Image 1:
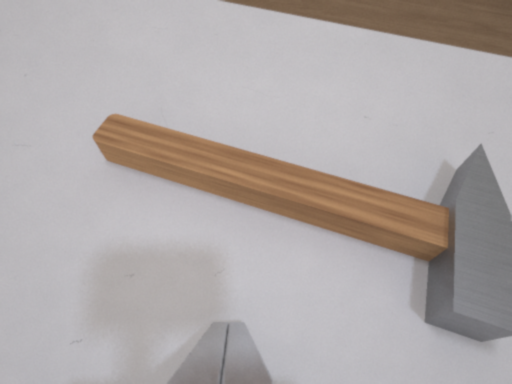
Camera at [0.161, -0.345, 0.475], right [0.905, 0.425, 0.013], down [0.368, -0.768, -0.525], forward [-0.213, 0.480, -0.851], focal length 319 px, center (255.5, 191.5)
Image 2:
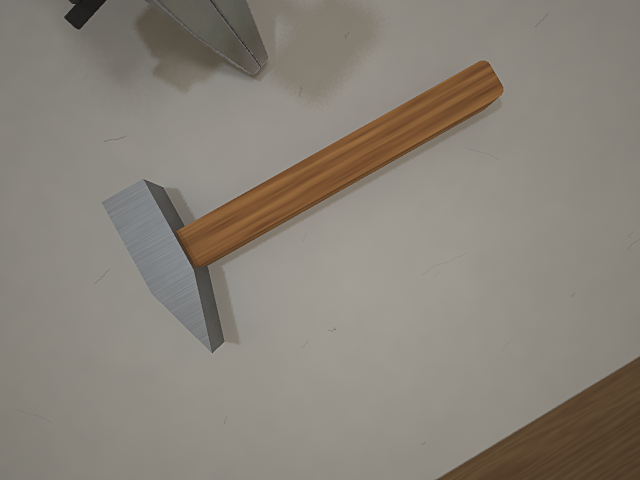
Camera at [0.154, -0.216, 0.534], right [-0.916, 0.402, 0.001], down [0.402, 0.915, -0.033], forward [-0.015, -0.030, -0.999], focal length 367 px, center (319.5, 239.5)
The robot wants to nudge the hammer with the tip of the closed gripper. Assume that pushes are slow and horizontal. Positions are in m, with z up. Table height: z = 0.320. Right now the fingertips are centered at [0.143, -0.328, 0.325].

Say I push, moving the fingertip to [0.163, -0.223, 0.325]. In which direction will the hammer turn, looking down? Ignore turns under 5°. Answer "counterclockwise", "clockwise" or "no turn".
clockwise
